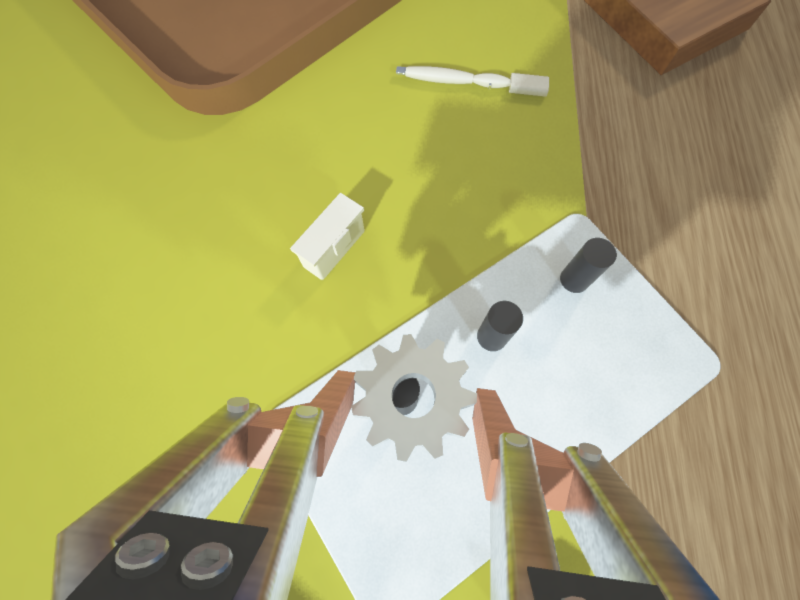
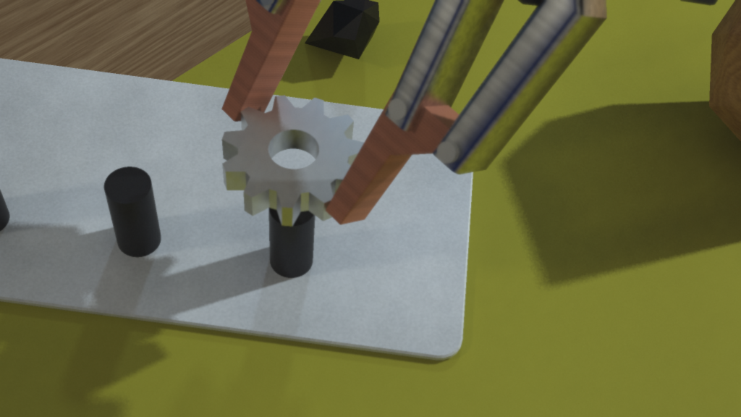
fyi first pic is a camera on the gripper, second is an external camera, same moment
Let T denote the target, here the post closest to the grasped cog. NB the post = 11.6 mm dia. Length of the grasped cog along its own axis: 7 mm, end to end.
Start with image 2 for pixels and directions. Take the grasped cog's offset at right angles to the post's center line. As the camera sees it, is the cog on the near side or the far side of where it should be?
the far side
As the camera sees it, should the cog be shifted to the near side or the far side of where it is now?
the near side
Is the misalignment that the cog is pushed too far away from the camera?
Yes
